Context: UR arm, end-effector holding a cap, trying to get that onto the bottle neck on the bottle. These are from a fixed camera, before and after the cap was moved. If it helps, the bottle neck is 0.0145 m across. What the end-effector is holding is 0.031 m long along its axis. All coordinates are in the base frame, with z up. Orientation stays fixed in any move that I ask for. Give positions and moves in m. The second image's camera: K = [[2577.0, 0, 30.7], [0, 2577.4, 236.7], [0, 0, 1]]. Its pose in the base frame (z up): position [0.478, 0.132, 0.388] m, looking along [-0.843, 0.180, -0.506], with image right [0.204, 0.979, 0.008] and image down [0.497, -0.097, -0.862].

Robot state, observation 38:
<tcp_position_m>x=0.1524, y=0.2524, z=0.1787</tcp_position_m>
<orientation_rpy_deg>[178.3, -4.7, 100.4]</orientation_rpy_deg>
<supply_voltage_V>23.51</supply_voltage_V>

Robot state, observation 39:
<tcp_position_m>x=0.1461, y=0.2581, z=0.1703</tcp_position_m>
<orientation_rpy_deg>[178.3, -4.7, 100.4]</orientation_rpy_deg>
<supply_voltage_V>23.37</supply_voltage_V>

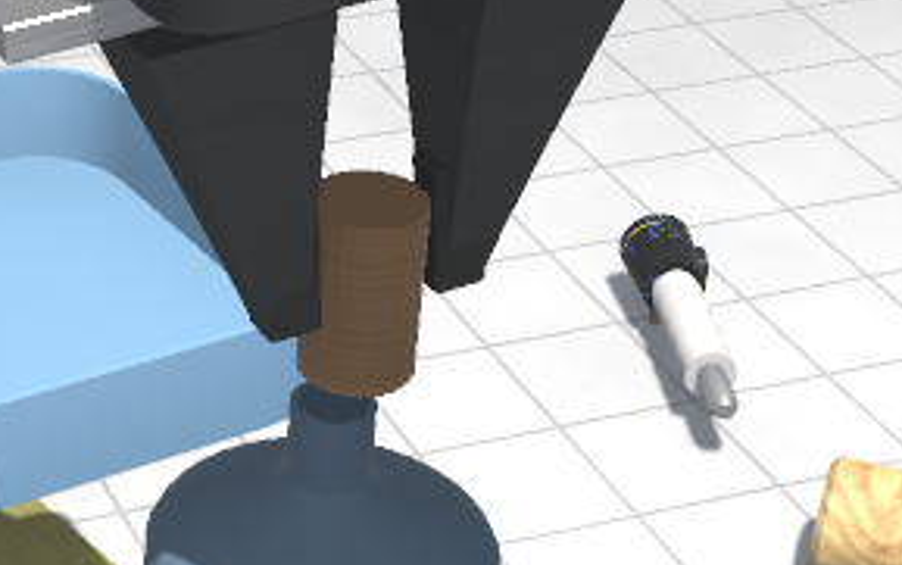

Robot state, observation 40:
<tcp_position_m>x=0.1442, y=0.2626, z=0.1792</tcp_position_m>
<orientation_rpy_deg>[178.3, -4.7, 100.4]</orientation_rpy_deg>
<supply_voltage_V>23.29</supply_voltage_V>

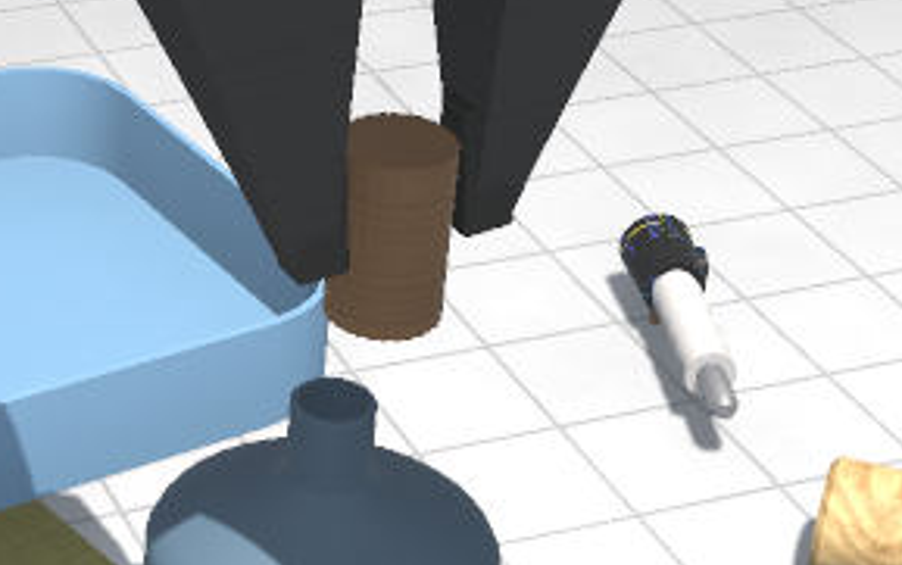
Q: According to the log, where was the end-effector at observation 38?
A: x=0.1524, y=0.2524, z=0.1787
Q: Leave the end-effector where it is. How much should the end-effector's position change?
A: x=0.0000, y=0.0000, z=0.0000
